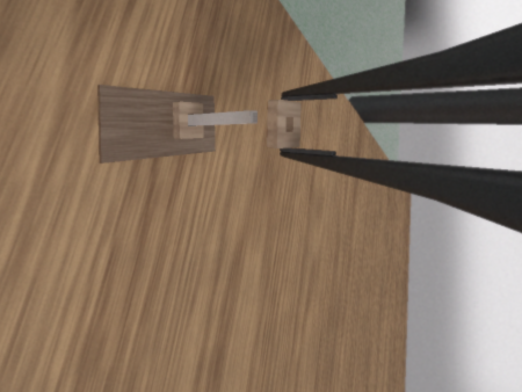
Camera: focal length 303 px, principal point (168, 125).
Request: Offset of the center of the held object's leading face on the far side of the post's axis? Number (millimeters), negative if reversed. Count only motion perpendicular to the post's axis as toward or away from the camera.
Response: 1
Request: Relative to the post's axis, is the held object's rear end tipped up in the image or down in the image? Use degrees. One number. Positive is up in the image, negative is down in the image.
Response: -2.3
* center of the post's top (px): (255, 117)
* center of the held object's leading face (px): (278, 124)
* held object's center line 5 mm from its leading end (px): (288, 124)
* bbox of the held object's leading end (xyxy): [266, 99, 290, 147]
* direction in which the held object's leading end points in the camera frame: [-0.66, -0.02, 0.75]
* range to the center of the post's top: 16.3 cm
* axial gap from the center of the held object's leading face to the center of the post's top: 12 mm
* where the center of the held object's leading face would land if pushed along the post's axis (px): (256, 124)
